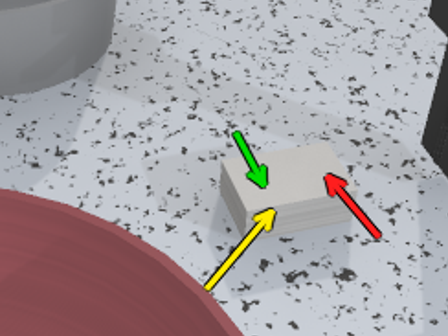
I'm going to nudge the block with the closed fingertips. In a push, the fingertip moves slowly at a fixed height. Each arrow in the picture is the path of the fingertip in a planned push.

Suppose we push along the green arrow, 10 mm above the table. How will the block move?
It slides, and turns counterclockwise by about 30° (seen from above).
